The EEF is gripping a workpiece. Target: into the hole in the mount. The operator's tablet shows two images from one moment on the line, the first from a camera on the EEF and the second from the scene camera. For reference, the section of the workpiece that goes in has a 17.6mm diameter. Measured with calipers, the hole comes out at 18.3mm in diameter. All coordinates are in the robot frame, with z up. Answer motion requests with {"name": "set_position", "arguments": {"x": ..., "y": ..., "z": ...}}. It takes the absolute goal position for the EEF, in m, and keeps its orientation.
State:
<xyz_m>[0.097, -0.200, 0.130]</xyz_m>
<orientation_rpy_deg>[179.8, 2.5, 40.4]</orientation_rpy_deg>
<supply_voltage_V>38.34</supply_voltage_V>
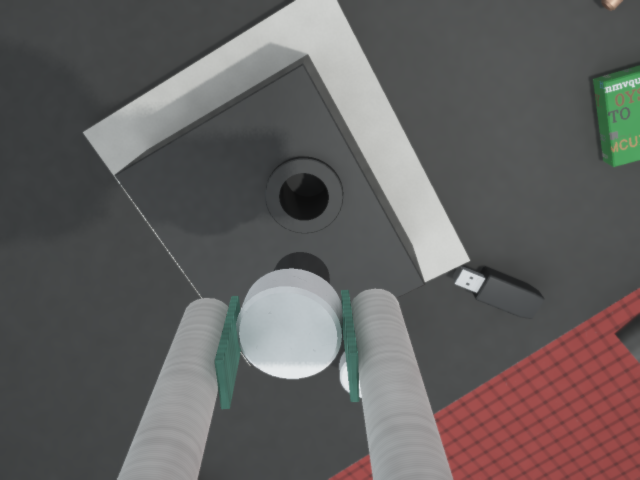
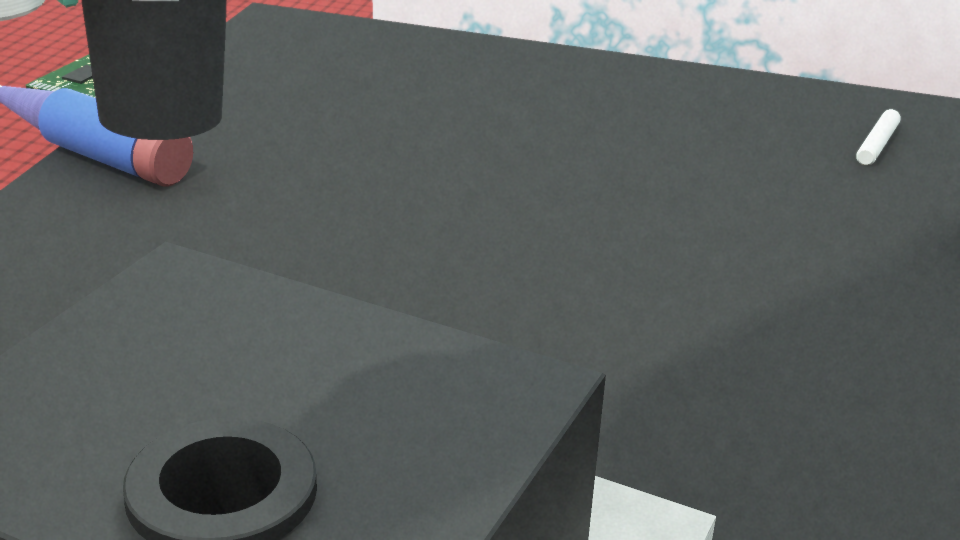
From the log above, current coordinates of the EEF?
[0.097, -0.200, 0.130]
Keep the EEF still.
{"name": "set_position", "arguments": {"x": 0.097, "y": -0.200, "z": 0.130}}
